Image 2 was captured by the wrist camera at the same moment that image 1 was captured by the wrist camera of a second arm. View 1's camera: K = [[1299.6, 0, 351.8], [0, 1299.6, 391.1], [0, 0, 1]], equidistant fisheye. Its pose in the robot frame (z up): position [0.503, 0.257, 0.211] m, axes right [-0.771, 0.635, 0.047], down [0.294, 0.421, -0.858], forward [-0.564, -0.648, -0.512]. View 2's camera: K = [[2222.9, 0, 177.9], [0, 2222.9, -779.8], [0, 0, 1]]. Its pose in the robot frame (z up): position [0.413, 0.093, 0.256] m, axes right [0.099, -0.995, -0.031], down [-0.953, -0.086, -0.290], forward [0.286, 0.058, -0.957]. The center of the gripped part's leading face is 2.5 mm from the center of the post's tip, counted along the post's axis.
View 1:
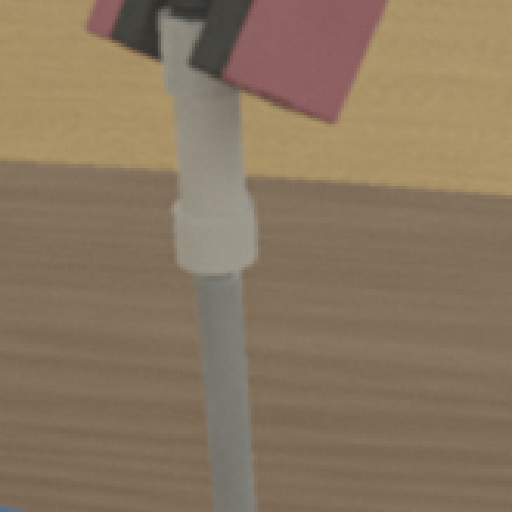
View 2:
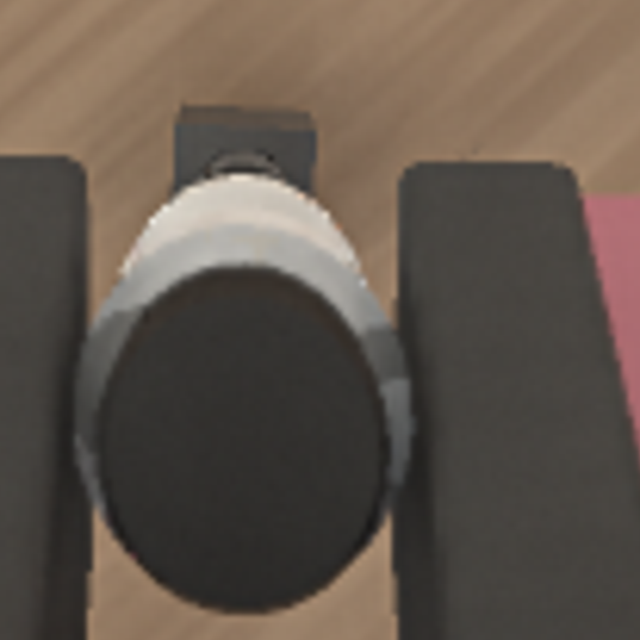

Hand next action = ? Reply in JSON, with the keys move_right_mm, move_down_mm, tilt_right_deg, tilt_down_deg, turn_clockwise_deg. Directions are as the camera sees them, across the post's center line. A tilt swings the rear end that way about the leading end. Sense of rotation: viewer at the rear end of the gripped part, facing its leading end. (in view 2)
{"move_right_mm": 0.0, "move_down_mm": -0.1, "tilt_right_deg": 0, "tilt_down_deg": 0, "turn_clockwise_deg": 0}
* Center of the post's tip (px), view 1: [217, 270]
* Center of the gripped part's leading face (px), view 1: [216, 257]
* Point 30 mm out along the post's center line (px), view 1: [206, 106]
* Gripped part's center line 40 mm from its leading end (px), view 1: [202, 32]
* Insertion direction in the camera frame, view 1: [0.01, 0.83, 0.56]
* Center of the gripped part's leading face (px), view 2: [242, 304]
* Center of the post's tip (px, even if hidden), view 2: [242, 298]
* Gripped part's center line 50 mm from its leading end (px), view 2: [242, 434]
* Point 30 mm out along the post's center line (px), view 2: [242, 358]
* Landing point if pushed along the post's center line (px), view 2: [242, 300]
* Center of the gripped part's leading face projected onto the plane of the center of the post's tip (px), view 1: [217, 270]
